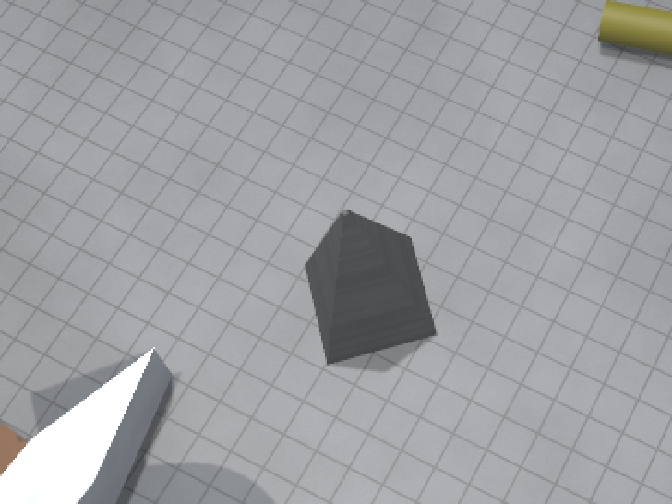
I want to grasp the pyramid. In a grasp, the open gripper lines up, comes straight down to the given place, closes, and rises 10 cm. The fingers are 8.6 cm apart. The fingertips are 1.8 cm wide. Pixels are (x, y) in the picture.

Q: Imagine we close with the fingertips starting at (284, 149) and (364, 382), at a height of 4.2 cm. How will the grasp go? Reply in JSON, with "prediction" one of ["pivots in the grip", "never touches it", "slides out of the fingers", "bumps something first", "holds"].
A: {"prediction": "holds"}
